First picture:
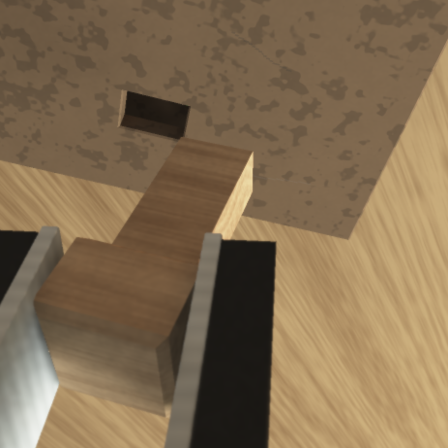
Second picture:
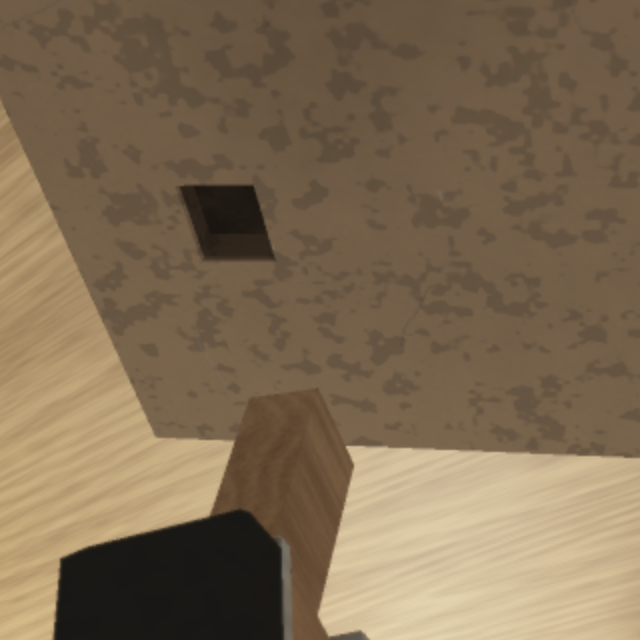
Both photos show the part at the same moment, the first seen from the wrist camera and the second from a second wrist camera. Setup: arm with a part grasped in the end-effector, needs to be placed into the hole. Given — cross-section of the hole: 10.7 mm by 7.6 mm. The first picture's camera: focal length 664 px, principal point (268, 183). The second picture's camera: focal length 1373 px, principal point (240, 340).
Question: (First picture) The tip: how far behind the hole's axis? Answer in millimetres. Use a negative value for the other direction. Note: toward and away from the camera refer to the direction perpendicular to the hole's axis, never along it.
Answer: -9.0
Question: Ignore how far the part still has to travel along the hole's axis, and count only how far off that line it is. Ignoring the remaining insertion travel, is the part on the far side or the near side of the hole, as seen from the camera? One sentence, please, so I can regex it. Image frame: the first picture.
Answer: It is on the near side.
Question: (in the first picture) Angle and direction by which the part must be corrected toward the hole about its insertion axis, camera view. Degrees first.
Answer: 13° clockwise
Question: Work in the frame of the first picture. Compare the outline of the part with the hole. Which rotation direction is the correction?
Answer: Clockwise
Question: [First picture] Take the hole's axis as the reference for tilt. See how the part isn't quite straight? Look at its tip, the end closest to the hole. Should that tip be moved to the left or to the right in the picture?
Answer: Left
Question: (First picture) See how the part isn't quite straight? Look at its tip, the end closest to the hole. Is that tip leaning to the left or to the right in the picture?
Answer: Right
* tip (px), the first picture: (217, 164)
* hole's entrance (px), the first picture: (153, 117)
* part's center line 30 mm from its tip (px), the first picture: (124, 333)
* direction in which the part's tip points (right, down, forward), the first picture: [0.28, -0.63, 0.72]
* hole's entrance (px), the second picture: (227, 224)
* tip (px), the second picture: (302, 431)
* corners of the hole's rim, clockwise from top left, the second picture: (178, 187), (252, 186), (274, 259), (203, 259)
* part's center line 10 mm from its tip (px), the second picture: (280, 506)
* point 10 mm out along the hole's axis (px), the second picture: (207, 301)
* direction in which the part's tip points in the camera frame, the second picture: [0.23, -0.65, 0.73]
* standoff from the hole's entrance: 16.9 mm
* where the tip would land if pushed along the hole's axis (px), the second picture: (327, 298)
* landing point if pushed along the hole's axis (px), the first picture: (231, 93)
